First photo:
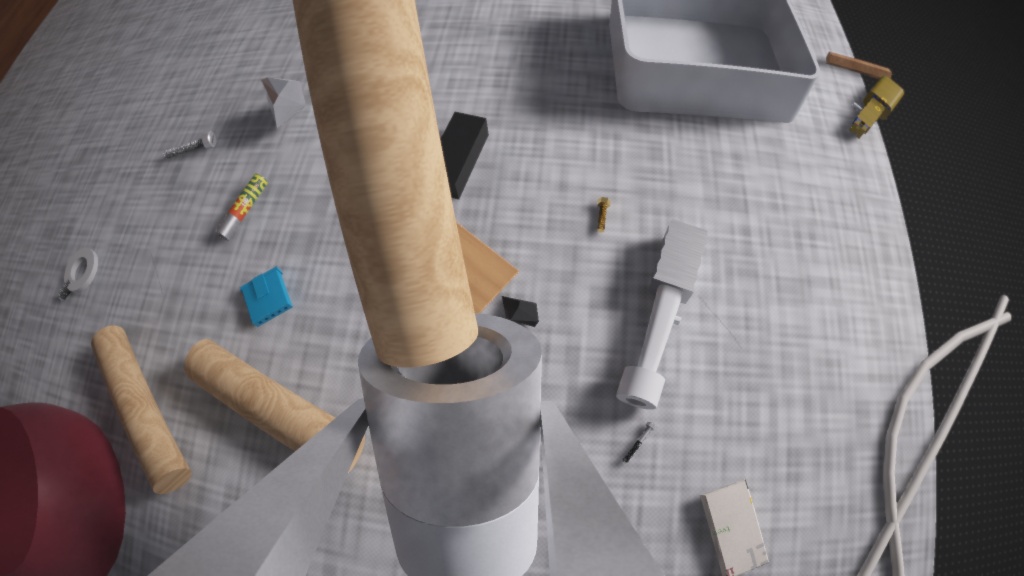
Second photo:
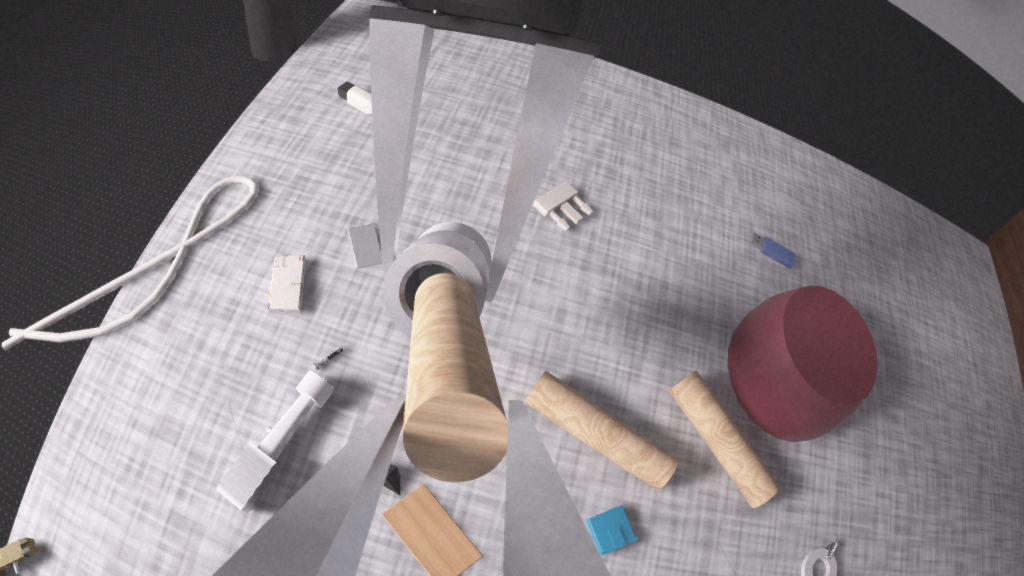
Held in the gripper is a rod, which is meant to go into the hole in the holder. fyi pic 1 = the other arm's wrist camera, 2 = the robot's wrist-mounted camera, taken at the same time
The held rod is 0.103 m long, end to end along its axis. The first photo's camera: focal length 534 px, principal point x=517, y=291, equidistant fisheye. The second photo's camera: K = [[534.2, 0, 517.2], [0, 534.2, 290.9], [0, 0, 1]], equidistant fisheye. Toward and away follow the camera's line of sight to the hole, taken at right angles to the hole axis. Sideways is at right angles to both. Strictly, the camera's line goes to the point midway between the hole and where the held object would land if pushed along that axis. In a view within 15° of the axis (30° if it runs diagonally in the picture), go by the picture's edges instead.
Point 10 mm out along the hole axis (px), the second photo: x=429, y=301
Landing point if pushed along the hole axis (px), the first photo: x=427, y=347
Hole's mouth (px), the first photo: x=449, y=350

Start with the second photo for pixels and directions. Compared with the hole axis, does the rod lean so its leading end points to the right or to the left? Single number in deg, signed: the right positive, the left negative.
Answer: -8

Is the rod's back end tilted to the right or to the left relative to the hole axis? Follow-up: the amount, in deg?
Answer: Right, 8°
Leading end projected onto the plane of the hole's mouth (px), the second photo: x=445, y=301
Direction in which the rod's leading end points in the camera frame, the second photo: [-0.15, -0.28, 0.95]

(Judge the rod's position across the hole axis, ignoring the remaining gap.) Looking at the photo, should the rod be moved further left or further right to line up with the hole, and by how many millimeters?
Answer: Further left, 6 mm

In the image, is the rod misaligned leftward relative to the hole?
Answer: No
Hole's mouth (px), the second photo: x=433, y=294
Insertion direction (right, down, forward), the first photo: [0.00, 0.92, 0.39]
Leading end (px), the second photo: x=444, y=302
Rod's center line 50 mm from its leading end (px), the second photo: x=448, y=350
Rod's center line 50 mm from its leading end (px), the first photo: x=376, y=122
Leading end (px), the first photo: x=426, y=339
